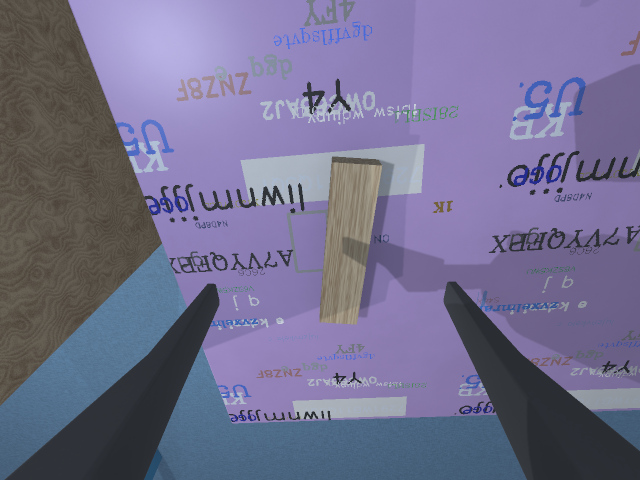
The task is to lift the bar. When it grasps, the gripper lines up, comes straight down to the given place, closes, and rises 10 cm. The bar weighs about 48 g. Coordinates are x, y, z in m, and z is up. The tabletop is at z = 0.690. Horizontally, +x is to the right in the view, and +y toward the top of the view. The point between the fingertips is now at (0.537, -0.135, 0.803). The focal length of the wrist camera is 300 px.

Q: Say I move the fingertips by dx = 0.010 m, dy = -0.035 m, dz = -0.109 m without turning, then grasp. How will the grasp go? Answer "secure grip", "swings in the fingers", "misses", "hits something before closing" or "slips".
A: secure grip

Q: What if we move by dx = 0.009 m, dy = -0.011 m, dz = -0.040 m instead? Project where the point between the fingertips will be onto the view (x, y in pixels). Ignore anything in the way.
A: (344, 262)

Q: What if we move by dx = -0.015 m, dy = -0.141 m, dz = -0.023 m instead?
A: (305, 428)
